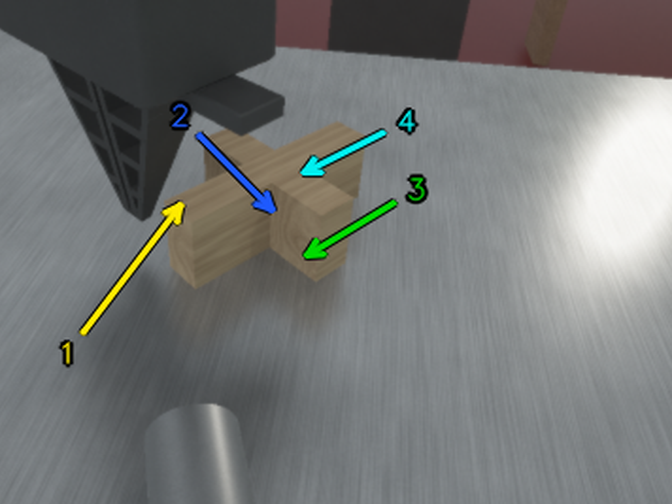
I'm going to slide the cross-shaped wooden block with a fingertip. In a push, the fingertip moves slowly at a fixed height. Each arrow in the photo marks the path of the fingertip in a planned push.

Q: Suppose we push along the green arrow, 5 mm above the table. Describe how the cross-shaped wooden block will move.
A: It slides, and turns clockwise by about 20° (seen from above).
